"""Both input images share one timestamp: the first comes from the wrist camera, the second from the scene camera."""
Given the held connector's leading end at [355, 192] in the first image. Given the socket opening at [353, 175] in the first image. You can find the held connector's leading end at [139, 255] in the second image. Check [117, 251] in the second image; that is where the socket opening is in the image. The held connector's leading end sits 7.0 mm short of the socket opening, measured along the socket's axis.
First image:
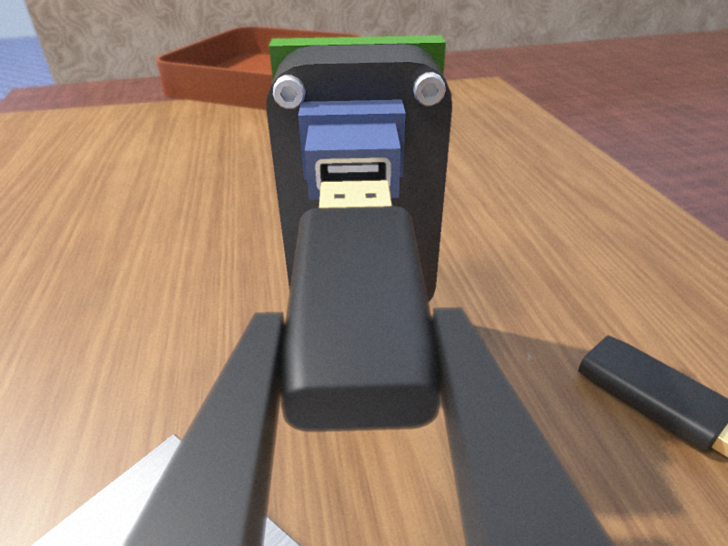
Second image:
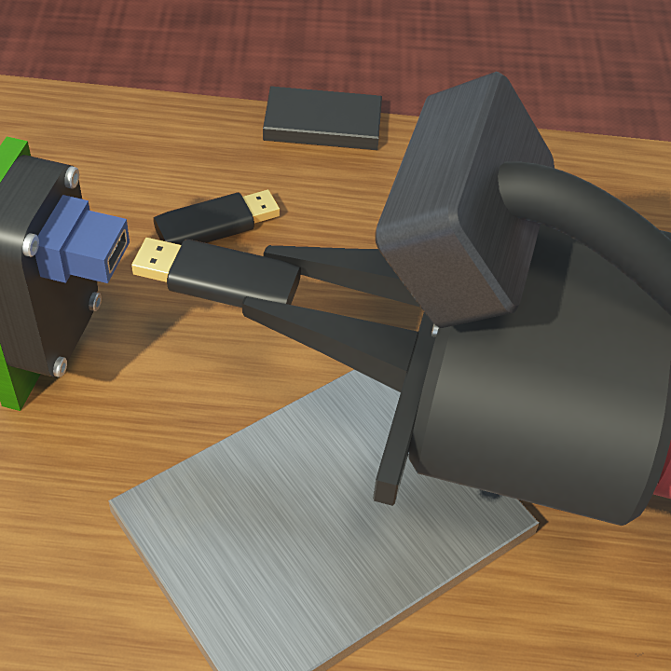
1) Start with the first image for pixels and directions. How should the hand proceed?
It's lined up and straight, so guide it straight in.
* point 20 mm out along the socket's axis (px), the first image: [354, 230]
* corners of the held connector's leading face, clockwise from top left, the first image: [321, 181], [388, 180], [388, 202], [322, 203]
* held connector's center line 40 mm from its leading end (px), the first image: [359, 350]
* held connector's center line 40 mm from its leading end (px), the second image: [265, 284]
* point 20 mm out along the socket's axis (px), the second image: [179, 265]
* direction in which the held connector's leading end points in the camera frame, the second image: [-0.97, -0.23, 0.13]
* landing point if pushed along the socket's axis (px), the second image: [117, 250]
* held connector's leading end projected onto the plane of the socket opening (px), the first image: [354, 174]
